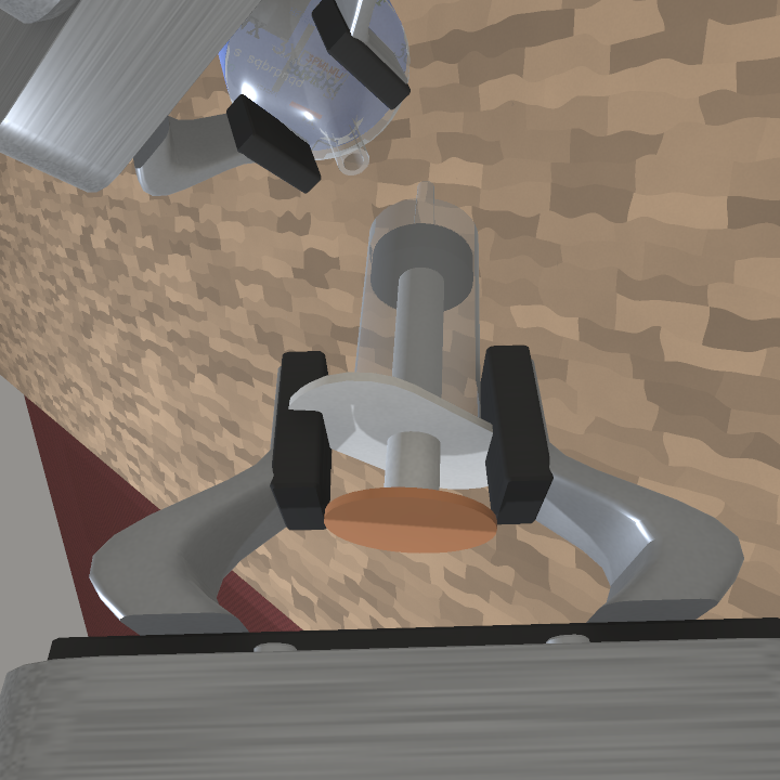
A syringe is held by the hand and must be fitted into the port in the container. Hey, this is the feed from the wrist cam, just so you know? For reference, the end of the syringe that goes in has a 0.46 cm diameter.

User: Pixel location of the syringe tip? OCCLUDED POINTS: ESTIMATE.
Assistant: (425, 187)
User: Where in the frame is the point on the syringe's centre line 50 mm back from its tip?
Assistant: (416, 377)
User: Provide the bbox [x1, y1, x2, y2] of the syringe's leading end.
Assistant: [417, 180, 434, 193]
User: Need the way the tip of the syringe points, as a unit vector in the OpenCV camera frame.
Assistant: [0.06, -0.86, 0.51]
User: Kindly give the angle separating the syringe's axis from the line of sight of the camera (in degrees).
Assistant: 41.4 degrees
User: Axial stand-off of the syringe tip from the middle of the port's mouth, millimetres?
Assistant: 30.0 mm
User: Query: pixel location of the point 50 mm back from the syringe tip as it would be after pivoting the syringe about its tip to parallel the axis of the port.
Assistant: (509, 369)
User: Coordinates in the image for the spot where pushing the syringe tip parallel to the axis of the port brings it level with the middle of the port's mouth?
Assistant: (388, 105)
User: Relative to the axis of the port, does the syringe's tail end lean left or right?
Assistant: left
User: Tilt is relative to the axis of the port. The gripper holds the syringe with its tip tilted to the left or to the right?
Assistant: The tip is tilted to the right.
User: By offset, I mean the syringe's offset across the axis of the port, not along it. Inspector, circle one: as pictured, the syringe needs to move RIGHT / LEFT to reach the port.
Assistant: Left
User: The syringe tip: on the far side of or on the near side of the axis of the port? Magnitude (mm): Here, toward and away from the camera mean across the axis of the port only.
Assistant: near side, 11.2 mm
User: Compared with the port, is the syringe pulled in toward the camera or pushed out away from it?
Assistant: Pulled in
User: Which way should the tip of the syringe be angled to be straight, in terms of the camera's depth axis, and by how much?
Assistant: Toward the camera, 6.6°
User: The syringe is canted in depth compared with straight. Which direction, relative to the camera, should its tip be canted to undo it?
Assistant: Toward the camera
